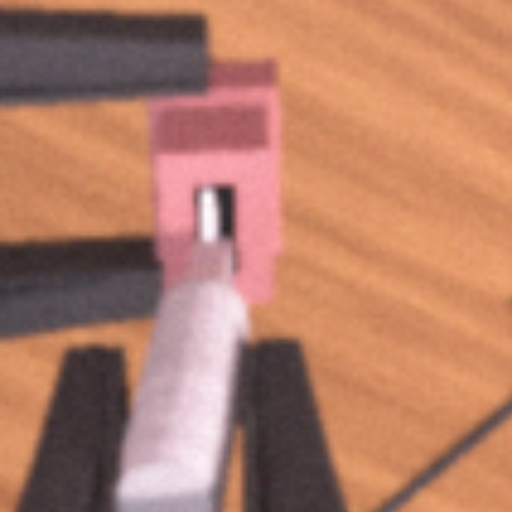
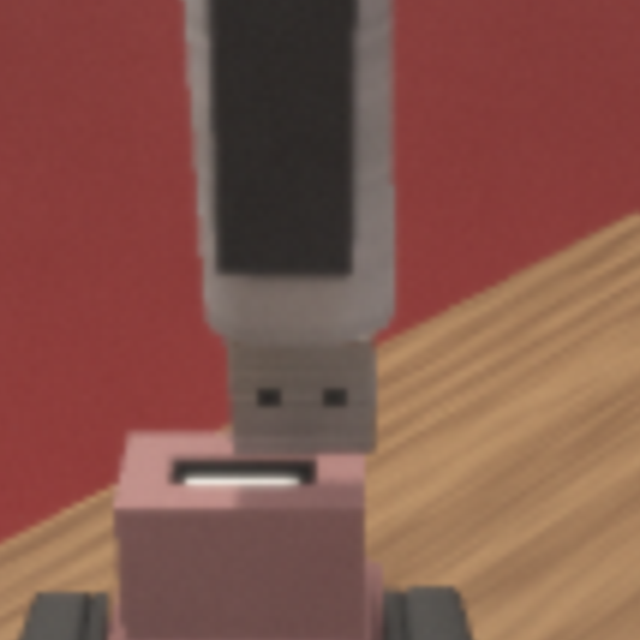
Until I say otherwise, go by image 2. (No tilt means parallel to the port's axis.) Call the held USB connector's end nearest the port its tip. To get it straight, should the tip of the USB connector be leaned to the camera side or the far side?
Lean it 6.0° to the camera side.
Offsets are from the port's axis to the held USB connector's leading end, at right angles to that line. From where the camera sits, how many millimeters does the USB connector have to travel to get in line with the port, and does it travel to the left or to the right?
5.3 mm, to the left
